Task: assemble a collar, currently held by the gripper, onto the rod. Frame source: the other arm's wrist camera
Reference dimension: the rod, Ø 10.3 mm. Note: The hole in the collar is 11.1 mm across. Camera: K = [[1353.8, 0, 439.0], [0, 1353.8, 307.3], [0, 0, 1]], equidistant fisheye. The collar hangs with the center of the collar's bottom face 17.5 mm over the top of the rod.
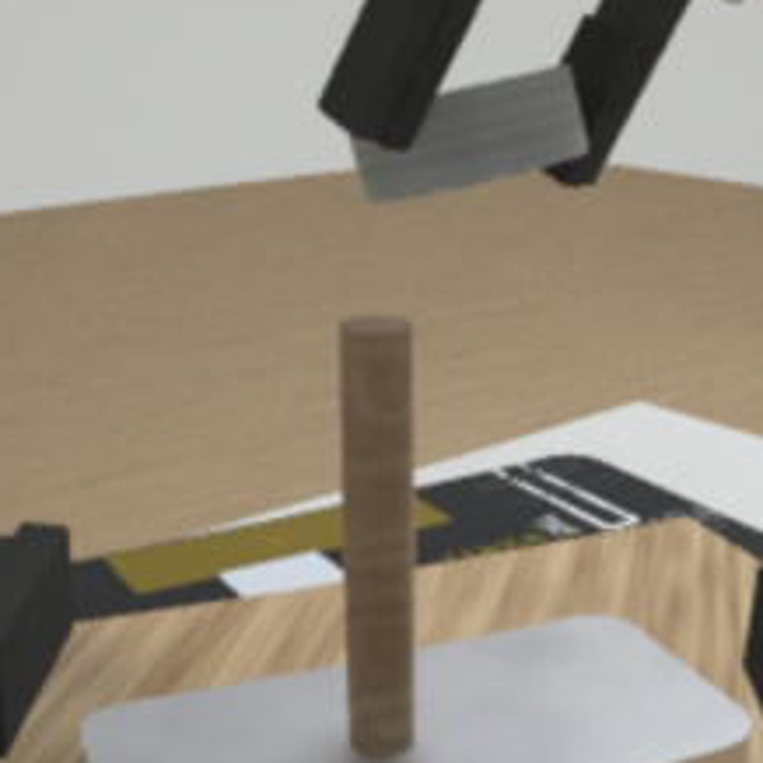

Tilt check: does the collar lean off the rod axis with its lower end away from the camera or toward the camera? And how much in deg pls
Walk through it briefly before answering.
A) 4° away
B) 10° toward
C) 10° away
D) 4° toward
If it were straight, the collar would be seen about 82° from end-on
It's seen about 86° from end-on
Its upper end leans 86 - 82 = 4° away from the camera, so its lower end points toward the camera
So: D

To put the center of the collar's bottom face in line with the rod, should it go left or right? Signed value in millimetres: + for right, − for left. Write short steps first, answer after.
Lower end at (476, 175), rod at (376, 324)
Gap along the axis ≈ 17.5 mm
Pushed straight on, it lands at (475, 290)
Its miss has a component of 98.9 px right
Scale that way ≈ 6.98 px/mm
Offset = 98.9 / 6.98 = 14.2 mm
So: -14.2

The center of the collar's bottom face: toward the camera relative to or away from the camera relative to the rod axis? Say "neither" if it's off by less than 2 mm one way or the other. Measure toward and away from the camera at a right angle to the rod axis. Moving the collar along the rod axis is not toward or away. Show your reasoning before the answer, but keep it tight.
Lower end at (476, 175), rod at (376, 324)
Gap along the axis ≈ 17.5 mm
Pushed straight on, it lands at (475, 290)
Its miss has a component of 34.0 px away from the camera
Scale that way ≈ 1.63 px/mm
Offset = 34.0 / 1.63 = 20.9 mm
So: away

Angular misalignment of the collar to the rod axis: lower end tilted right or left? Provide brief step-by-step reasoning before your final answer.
Lower end at (476, 175)
10 mm back along its center line: (460, 109)
If it were straight, that would be at (476, 108)
The difference has a component of 15.7 px left
At about 6.78 px/mm, that's 15.7 / 6.78 = 2.3 mm
Its upper end leans asin(2.3 / 10) = 13° that way, so its lower end points right
So: right

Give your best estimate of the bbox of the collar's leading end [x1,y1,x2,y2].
[365, 149, 588, 203]

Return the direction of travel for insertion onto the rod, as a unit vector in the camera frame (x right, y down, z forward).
[0.00, 0.97, 0.23]

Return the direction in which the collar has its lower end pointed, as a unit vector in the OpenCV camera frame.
[0.23, 0.96, 0.16]

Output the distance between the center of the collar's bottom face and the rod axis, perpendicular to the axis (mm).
25.2
